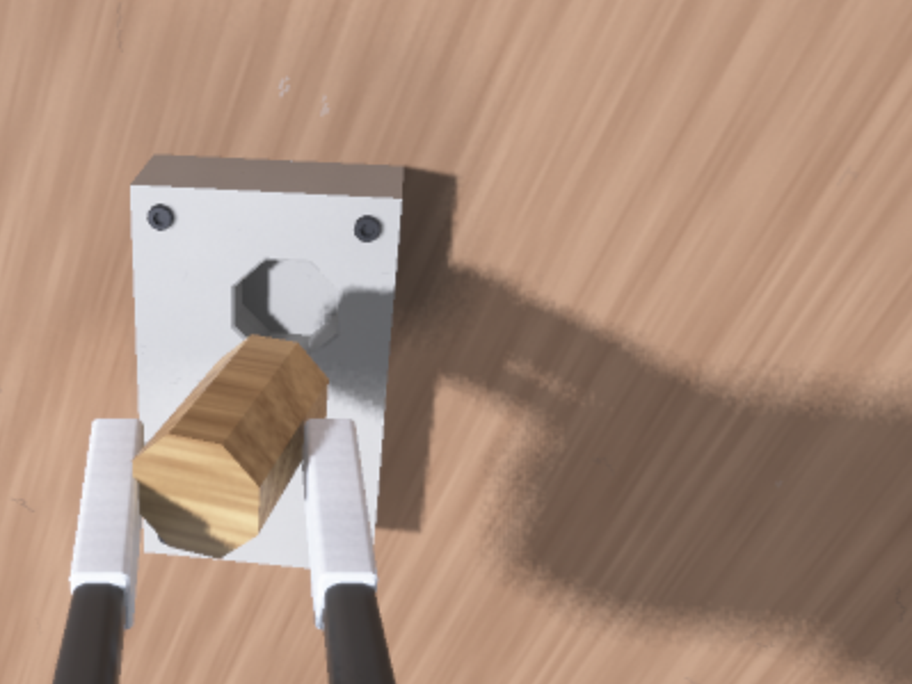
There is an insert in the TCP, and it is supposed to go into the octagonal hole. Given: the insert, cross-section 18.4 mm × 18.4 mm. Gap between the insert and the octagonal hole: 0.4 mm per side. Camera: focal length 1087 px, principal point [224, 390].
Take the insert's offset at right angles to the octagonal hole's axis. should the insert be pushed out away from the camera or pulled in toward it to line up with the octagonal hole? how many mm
pulled in toward the camera, 1 mm

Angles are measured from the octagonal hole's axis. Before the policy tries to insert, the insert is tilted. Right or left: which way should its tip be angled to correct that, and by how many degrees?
Left, 11 degrees

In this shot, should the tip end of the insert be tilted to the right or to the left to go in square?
It should be tilted to the left.

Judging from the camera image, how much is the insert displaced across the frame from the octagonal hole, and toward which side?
1 mm toward the right
